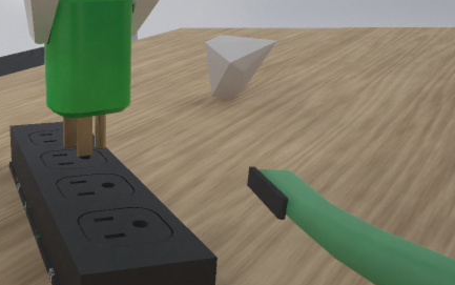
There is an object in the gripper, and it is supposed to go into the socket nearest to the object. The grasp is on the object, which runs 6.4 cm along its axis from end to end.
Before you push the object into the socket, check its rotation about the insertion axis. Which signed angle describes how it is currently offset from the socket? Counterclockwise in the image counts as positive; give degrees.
+13°
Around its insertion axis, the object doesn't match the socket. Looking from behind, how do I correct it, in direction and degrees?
Clockwise by 13°
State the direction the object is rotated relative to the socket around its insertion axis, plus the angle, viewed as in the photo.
counterclockwise, 13°
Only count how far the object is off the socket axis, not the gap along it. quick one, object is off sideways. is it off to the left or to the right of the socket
to the left
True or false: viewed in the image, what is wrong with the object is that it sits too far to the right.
False
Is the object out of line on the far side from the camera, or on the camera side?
On the far side from the camera, 10.6 mm.
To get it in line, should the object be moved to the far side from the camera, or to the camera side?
To the camera side, 10.6 mm.
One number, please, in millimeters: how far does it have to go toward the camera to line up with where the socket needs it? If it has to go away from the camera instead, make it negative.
+10.6 mm
